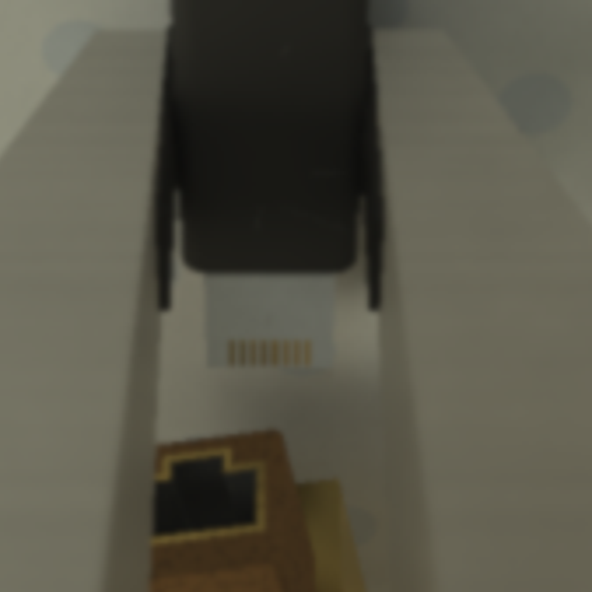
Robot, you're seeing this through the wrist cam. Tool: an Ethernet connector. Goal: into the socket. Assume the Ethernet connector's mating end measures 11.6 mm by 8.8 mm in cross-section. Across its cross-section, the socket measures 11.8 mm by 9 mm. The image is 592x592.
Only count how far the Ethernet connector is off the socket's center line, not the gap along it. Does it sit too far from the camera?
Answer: Yes.
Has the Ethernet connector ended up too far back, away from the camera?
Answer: Yes
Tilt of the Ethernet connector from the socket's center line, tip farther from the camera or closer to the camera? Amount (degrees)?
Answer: 7° farther
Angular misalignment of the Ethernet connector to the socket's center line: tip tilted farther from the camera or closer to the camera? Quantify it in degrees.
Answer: 7° farther
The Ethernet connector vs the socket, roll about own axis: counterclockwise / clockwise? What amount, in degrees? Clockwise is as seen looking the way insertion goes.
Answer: 0°
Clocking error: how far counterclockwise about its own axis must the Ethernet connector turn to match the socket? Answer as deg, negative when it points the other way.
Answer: 0
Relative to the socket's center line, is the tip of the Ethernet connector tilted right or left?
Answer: left
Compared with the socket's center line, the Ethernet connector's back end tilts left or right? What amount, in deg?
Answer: 9° right
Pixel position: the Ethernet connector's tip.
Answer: [269, 342]
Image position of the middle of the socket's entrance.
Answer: [194, 504]
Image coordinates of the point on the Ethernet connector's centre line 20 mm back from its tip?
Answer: [269, 187]
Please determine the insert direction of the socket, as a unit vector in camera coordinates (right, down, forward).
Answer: [0.19, 0.83, 0.52]
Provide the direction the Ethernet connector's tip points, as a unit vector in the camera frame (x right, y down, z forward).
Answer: [0.00, 0.80, 0.60]
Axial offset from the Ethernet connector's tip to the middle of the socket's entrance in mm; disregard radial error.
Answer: 9.4 mm
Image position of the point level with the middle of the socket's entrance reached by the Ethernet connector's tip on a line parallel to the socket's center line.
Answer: [287, 413]
